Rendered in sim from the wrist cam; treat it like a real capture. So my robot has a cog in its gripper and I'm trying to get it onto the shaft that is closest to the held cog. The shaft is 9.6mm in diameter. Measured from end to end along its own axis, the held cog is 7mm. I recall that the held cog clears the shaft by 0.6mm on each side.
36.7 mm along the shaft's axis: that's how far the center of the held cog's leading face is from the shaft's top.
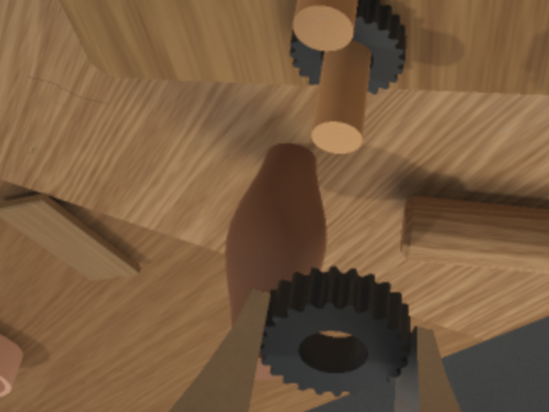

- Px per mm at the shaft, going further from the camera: 3.3
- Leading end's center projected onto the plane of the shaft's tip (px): [357, 138]
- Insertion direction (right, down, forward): [0.04, -0.83, 0.56]
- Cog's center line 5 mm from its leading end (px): [334, 341]
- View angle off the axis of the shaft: 52°
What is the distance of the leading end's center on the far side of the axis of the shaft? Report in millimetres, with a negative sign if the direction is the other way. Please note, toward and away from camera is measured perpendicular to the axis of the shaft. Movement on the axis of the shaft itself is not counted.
-0.7
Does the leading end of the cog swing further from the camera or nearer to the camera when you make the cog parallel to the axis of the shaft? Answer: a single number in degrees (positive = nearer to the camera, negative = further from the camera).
14
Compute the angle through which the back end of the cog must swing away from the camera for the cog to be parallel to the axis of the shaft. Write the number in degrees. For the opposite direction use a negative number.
14
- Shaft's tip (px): [336, 138]
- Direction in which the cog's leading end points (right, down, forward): [0.00, -0.67, 0.74]
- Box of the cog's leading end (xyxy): [271, 272, 402, 355]
